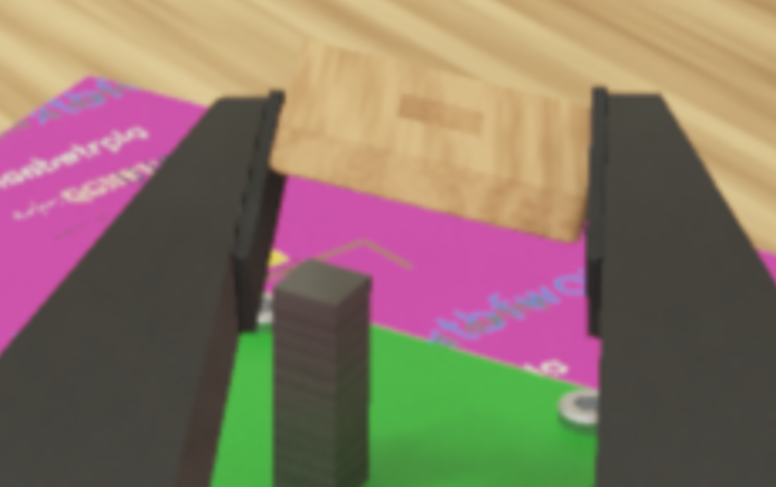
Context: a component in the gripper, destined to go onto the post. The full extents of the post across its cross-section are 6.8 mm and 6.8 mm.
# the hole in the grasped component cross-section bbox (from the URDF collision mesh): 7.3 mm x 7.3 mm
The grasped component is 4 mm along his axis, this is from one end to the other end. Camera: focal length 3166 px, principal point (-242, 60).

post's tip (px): (321, 280)
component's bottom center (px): (428, 161)
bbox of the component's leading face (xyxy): [267, 83, 579, 248]
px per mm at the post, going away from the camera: 5.2
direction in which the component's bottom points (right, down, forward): [-0.17, 0.93, 0.32]
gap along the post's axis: 0.018 m
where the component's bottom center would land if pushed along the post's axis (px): (424, 338)
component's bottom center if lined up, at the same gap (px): (323, 109)
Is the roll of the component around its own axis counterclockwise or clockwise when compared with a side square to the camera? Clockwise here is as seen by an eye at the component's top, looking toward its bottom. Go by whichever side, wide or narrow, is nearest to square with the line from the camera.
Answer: counterclockwise
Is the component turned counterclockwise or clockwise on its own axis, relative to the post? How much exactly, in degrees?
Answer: counterclockwise, 24°
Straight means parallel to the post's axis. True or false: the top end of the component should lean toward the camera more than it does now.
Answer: True
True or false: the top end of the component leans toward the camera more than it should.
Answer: False
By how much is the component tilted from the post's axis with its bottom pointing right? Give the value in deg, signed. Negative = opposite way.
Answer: -13
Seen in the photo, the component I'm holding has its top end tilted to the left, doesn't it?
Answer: No
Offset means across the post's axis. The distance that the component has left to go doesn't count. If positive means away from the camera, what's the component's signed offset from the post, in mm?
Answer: -10 mm
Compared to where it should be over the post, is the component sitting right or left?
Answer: right
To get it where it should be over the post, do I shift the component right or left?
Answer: left
